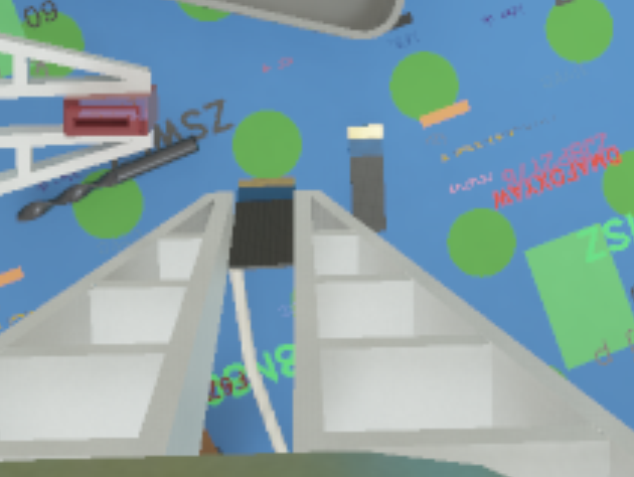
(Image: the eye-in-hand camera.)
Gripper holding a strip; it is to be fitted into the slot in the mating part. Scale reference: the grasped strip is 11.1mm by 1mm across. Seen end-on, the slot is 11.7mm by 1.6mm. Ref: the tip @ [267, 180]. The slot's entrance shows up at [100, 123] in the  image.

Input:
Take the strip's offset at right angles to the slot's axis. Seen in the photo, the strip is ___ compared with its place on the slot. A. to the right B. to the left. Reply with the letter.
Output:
A

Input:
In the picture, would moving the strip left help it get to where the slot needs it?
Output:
Yes

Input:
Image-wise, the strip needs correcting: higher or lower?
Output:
Higher

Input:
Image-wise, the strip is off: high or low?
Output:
Low

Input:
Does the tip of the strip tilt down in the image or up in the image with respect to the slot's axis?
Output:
Up

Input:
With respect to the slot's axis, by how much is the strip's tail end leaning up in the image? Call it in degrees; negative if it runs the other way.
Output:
-8.3
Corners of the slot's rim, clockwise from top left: [73, 119], [127, 119], [127, 126], [73, 126]
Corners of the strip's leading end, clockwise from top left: [239, 179], [294, 176], [295, 181], [239, 184]
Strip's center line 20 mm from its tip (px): [264, 225]
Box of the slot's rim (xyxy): [73, 119, 127, 126]
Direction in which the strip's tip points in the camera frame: [-0.01, -0.27, 0.96]
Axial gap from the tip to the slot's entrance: 20.5 mm
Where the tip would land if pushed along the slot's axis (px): [269, 155]
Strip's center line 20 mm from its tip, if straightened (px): [264, 210]
